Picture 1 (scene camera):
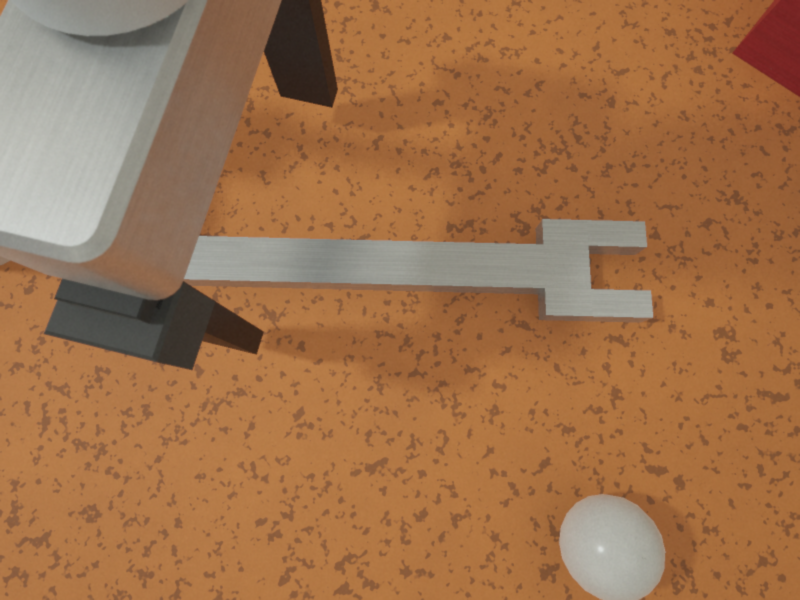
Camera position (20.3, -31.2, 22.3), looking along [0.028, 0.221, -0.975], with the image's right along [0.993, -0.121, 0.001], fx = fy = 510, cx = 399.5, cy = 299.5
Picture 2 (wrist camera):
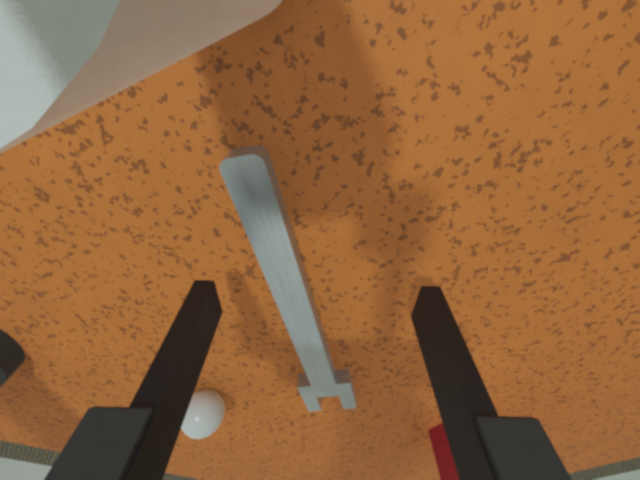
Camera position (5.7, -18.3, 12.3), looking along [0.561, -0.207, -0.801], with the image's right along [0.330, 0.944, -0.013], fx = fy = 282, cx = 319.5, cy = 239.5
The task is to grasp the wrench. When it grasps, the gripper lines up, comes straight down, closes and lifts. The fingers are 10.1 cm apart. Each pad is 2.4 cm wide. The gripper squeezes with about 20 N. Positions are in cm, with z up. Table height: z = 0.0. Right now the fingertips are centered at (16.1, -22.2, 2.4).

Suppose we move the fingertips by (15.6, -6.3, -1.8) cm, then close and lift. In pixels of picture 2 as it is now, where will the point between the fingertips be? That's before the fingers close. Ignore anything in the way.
(310, 406)

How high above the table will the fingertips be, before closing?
0.6 cm

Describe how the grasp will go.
It swings in the fingers, since they grip too far from its center of mass.
